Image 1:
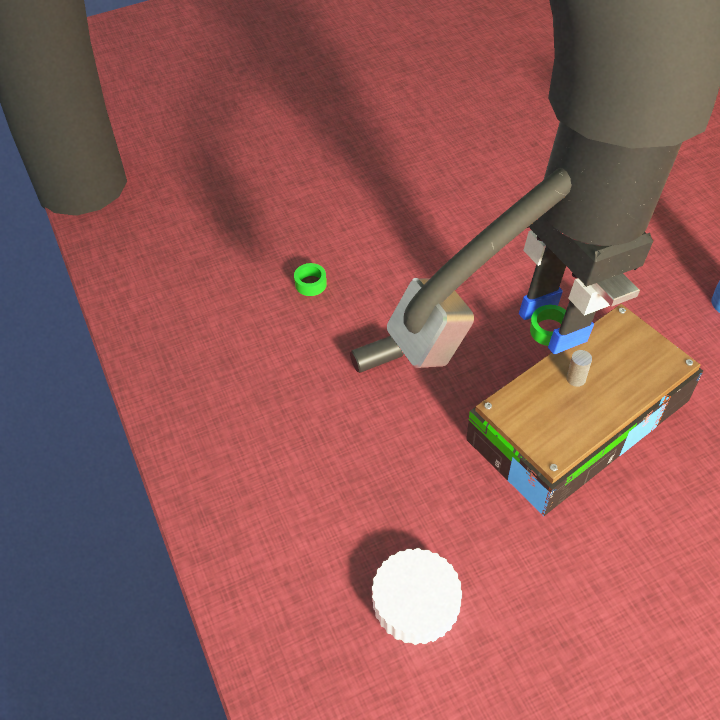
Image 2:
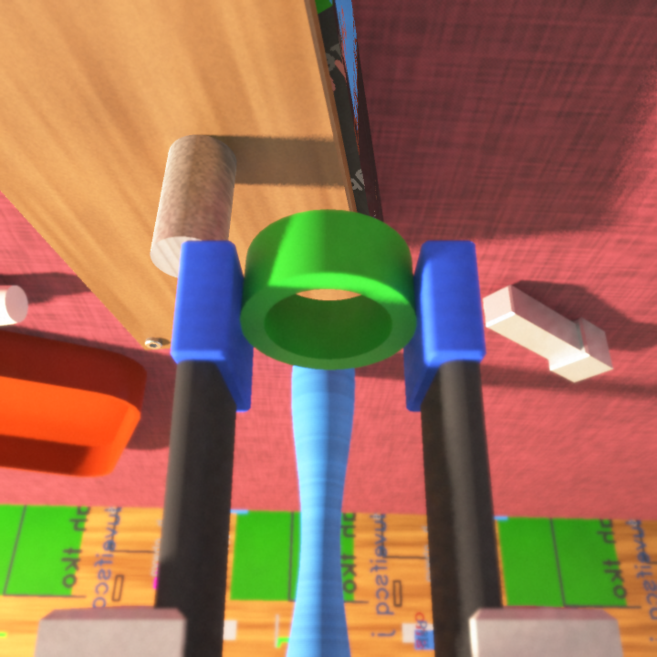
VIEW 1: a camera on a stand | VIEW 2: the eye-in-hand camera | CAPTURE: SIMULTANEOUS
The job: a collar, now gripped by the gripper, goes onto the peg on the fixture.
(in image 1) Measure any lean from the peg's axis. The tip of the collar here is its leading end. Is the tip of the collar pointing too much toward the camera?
No
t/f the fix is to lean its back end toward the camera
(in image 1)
false
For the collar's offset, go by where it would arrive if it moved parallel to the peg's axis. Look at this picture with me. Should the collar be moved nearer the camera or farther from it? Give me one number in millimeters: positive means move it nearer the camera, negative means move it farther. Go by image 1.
+10 mm
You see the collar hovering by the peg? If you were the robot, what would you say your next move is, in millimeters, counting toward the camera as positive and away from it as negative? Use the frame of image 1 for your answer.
+10 mm
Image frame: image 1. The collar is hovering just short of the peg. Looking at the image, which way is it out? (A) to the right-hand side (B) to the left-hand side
B
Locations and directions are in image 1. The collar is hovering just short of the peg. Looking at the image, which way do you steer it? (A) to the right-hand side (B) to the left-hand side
A
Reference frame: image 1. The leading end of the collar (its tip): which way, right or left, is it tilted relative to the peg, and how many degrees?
Right, 2°
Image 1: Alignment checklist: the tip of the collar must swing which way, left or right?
left
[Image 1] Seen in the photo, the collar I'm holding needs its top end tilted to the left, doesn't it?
No
